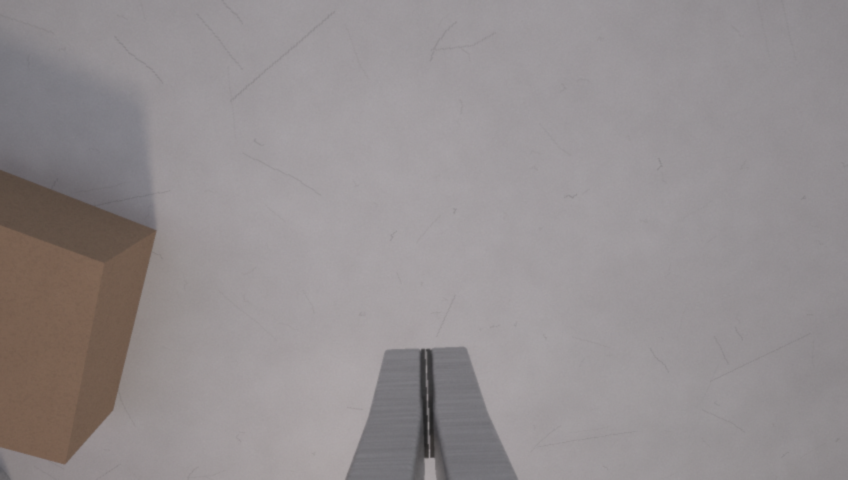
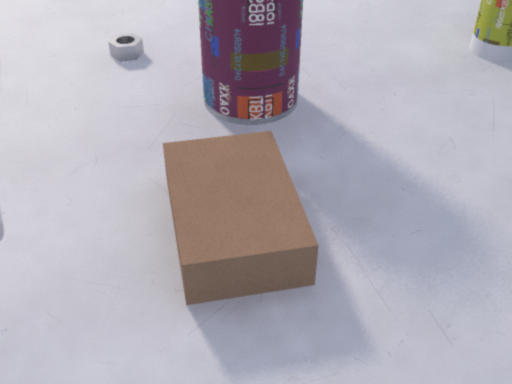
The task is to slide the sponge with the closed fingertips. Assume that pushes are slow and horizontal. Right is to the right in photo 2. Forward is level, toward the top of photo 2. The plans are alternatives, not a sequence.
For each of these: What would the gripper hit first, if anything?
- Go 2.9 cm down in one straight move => Nothing
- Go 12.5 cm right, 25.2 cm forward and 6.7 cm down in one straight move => The sponge
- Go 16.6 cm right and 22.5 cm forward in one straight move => Nothing
